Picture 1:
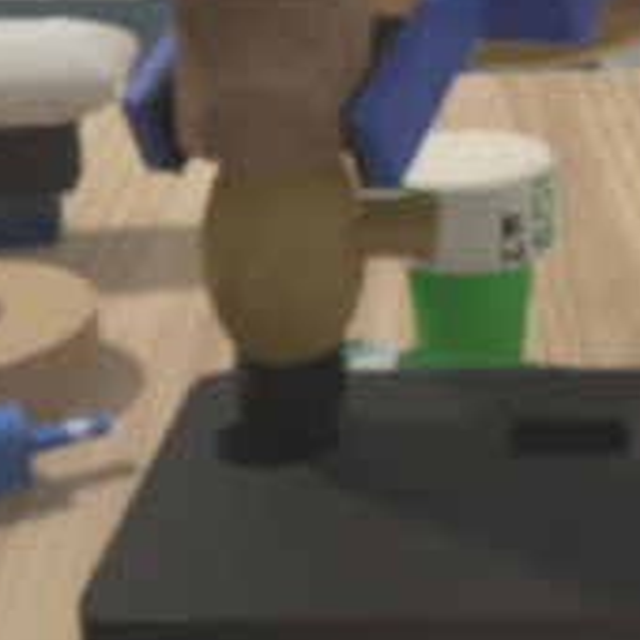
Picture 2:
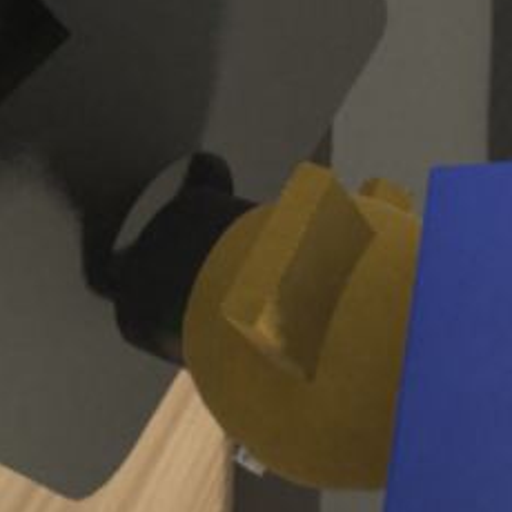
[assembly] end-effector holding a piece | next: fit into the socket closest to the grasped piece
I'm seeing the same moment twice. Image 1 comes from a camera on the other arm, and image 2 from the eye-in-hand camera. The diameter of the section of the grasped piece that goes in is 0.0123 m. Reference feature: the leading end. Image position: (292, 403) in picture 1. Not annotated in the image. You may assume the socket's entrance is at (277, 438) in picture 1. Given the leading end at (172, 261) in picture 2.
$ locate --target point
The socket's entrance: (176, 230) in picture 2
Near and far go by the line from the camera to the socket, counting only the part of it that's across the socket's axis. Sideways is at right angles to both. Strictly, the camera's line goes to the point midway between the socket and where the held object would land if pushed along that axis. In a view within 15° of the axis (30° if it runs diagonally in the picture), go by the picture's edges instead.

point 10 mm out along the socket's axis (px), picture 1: (273, 355)
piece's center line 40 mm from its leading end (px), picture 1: (276, 66)
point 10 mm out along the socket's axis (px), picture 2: (248, 266)
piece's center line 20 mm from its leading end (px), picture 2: (345, 327)
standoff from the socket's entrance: 3 mm
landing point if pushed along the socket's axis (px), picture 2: (151, 250)
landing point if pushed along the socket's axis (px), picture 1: (293, 428)
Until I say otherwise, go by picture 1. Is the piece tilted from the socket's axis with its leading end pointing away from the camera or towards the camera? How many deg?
away, 4°
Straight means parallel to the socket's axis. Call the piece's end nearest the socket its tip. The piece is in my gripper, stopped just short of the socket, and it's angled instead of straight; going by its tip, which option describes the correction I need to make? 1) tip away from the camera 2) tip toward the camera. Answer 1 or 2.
2
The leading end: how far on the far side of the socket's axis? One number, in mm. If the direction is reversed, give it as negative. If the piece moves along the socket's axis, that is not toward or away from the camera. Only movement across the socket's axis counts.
2
